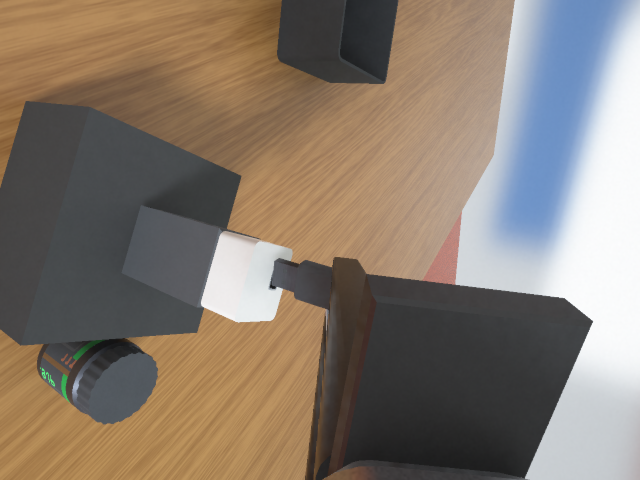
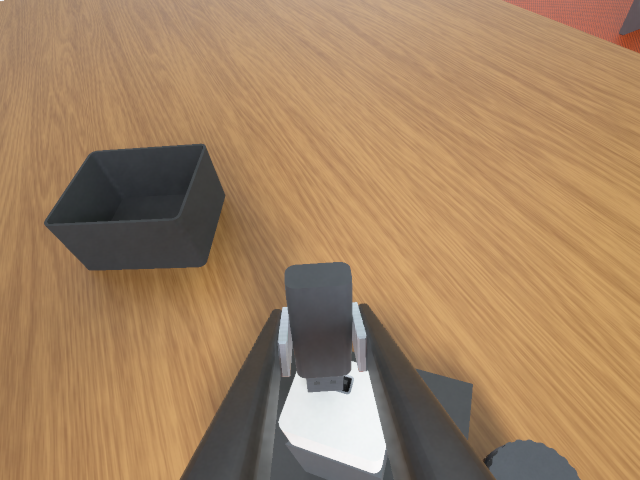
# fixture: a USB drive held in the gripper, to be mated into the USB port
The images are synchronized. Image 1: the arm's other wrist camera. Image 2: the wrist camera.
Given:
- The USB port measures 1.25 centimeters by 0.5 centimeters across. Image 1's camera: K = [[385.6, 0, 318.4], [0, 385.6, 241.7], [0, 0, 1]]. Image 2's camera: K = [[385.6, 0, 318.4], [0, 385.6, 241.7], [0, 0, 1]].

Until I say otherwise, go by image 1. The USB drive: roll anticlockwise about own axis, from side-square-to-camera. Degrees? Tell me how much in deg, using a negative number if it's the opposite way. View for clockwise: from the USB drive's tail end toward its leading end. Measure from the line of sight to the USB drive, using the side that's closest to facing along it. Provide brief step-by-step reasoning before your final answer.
Across its leading end, its midline runs from (274, 283) to (276, 259)
Square to the camera, that would run from (271, 284) to (279, 258)
So it's rolled about 28° anticlockwise
Final answer: 28
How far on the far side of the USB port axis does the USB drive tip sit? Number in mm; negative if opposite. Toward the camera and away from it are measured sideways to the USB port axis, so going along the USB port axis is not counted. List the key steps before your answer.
Image 1: leading end at (275, 271), USB port at (276, 275)
Image 2: leading end at (325, 385), USB port at (332, 380)
Let g be the gap along the axis, d the offset away from image 1's camera, and s the offset downward in image 1
s ≈ -1.5 mm
In image 1 it looks -0.9 mm out along the axis: 0.82 g + 0.57 d = -0.9
In image 2 it looks -2.9 mm across the axis (right is positive): 0.59 d + 0.81 s = -2.9
Solving: g = 0.9 mm, d = -2.9 mm
Final answer: -2.9
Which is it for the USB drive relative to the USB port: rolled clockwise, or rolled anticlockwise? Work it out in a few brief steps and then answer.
Across its leading end, its midline runs from (274, 283) to (276, 259)
Matched to the USB port, that would run from (271, 284) to (278, 258)
So it's rolled about 22° anticlockwise
Final answer: Anticlockwise
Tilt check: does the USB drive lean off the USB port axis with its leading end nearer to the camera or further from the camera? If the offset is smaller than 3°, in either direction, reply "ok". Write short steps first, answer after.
If it were straight, the USB drive would be seen about 55° from end-on
It's seen about 66° from end-on
Its tail end leans 66 - 55 = 11° further from the camera, so its leading end points nearer to the camera
Final answer: Nearer
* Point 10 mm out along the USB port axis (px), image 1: (294, 281)
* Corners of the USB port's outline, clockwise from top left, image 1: (276, 261), (283, 262), (275, 288), (269, 288)
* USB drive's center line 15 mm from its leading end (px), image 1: (305, 281)
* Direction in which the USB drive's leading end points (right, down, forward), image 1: [-0.91, -0.25, 0.32]
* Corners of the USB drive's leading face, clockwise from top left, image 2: (307, 380), (342, 378), (343, 390), (307, 393)
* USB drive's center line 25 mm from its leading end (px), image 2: (322, 340)
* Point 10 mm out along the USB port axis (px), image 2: (330, 369)
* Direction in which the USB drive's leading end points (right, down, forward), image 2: [0.04, 0.77, 0.64]
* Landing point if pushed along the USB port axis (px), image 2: (325, 386)
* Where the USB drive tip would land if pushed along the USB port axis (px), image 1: (273, 270)
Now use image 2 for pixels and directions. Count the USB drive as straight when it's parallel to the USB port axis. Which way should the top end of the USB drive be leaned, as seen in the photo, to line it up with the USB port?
Left
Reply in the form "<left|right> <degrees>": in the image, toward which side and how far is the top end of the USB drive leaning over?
right 6
